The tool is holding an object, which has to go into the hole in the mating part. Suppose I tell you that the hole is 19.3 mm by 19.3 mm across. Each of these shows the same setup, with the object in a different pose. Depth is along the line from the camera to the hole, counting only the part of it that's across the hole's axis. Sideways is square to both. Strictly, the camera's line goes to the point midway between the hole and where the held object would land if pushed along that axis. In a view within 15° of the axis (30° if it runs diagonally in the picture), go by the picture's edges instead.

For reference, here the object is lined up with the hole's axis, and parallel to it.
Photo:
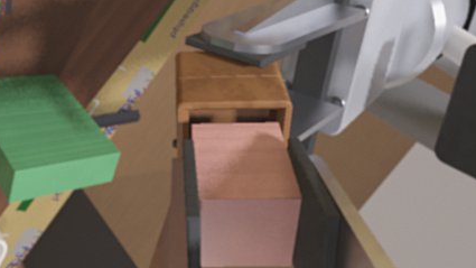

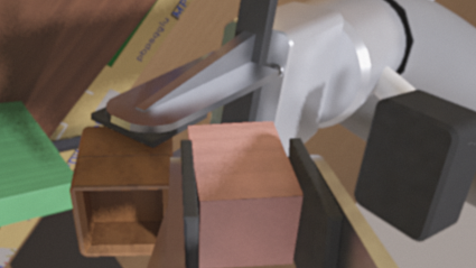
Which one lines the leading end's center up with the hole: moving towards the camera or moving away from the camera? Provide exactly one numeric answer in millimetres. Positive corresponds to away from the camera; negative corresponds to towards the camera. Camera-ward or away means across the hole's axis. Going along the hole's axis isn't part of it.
21
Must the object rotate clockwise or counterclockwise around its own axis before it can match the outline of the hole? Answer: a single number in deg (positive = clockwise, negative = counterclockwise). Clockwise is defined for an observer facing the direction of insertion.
0.0
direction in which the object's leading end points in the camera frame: [-0.03, -0.53, 0.85]

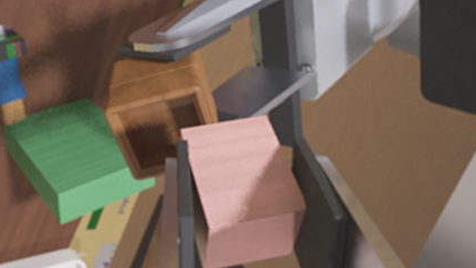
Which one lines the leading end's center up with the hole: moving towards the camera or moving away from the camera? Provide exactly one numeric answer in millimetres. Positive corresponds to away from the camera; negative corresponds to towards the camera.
8
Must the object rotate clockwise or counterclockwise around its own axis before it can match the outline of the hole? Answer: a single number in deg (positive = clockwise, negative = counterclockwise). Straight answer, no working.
-15.5
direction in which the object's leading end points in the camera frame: [-0.18, -0.71, 0.68]

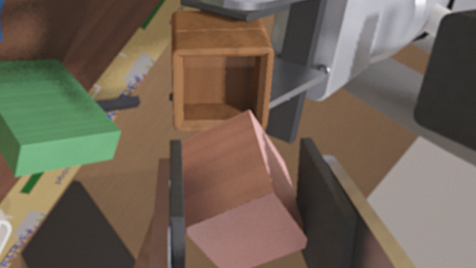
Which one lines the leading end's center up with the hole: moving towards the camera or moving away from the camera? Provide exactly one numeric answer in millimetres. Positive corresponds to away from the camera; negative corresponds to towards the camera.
-2
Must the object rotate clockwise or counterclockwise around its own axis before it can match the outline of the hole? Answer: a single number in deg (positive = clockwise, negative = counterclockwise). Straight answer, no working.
29.5
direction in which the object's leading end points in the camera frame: [-0.03, -0.59, 0.81]

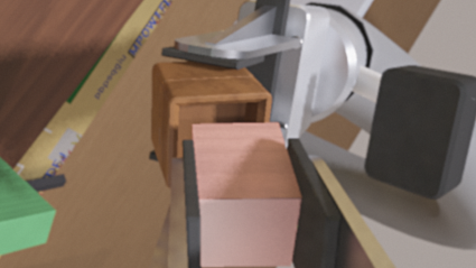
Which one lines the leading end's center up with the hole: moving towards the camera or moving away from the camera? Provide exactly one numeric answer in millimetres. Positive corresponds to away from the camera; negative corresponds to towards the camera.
1
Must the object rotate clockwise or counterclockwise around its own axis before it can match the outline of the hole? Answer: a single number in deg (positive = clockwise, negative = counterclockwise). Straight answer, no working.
3.9
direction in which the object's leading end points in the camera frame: [0.03, -0.53, 0.85]

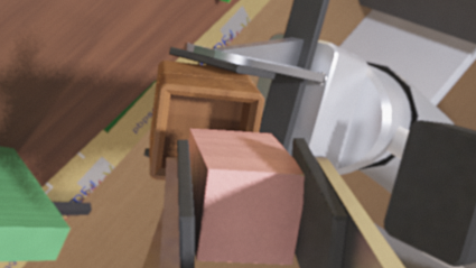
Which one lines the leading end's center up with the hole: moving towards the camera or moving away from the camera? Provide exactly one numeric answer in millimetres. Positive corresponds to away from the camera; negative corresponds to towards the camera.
-4
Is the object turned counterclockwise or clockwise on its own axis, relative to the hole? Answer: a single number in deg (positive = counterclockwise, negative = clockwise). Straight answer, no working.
1.0
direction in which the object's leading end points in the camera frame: [-0.07, -0.24, 0.97]

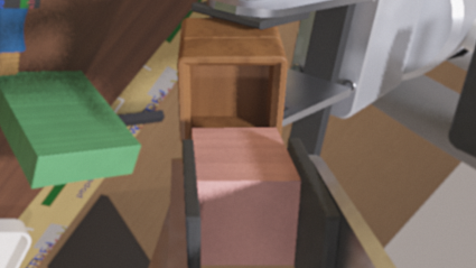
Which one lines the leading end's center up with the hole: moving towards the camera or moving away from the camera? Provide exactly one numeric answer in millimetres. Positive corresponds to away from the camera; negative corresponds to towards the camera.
-8
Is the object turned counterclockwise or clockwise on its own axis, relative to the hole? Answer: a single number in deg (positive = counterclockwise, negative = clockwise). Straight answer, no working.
-0.9
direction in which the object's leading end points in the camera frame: [0.04, -0.34, 0.94]

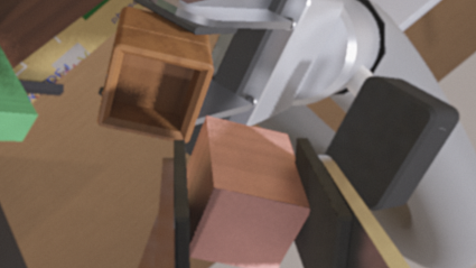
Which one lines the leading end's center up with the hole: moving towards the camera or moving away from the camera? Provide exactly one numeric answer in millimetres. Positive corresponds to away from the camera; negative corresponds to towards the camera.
-5
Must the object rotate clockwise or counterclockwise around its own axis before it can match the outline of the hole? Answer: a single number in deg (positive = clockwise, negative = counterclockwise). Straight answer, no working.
-0.6
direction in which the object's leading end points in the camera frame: [0.04, -0.51, 0.86]
